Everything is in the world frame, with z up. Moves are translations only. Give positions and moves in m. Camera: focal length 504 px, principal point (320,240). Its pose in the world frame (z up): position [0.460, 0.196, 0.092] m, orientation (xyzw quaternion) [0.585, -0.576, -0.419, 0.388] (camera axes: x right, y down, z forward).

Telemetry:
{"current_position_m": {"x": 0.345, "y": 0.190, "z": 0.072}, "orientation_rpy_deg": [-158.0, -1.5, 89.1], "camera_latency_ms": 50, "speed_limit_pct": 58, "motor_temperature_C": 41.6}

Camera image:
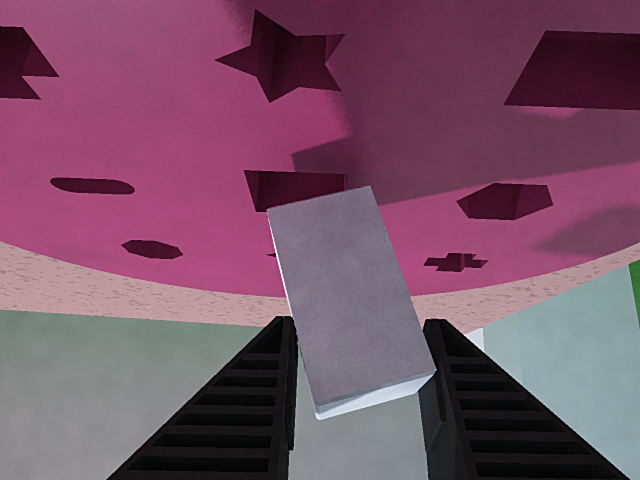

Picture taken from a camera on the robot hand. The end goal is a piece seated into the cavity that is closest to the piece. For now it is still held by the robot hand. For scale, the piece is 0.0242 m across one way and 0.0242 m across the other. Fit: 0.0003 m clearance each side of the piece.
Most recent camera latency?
50 ms
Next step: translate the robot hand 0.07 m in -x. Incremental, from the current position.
{"x": -0.070, "y": 0.000, "z": 0.000}
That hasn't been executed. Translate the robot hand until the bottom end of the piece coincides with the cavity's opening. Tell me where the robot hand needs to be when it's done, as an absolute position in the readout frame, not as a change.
{"x": 0.341, "y": 0.196, "z": 0.063}
